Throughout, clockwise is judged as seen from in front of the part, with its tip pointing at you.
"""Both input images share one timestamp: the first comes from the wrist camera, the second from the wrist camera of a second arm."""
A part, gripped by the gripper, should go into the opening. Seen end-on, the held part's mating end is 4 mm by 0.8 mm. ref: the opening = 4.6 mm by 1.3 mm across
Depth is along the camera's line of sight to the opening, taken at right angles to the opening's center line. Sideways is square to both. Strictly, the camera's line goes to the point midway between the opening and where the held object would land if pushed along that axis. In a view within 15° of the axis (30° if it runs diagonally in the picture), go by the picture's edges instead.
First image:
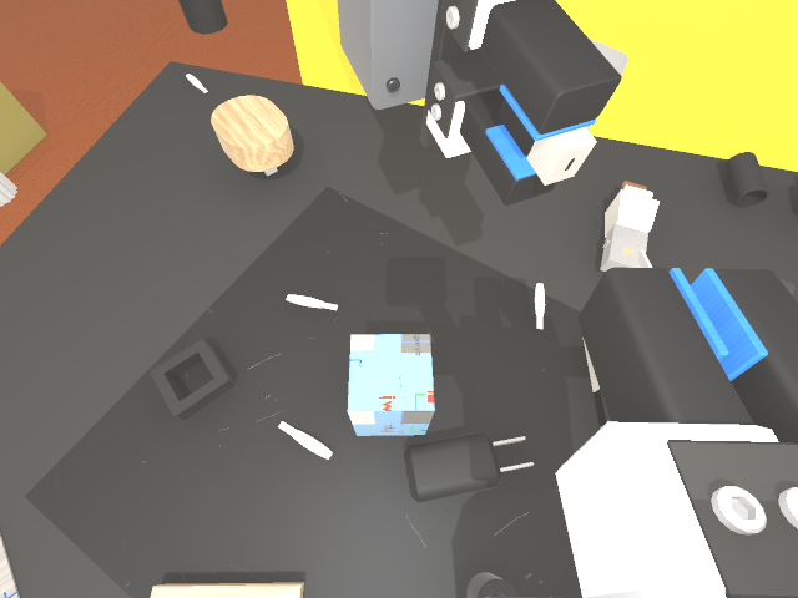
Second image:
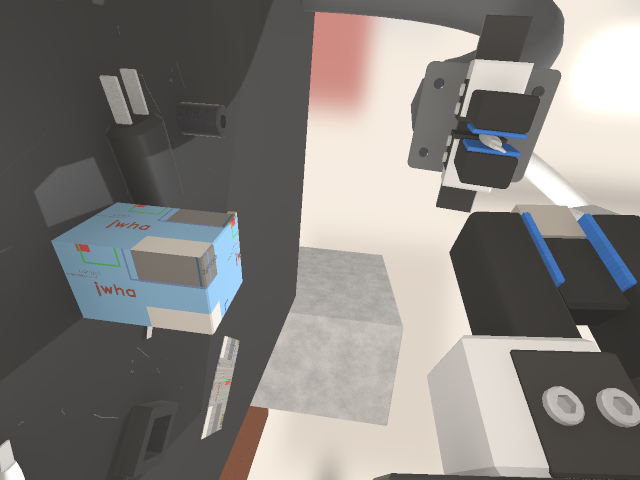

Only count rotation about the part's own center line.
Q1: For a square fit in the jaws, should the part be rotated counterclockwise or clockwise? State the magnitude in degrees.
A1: Counterclockwise, 19°
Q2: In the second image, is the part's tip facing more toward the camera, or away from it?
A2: Toward
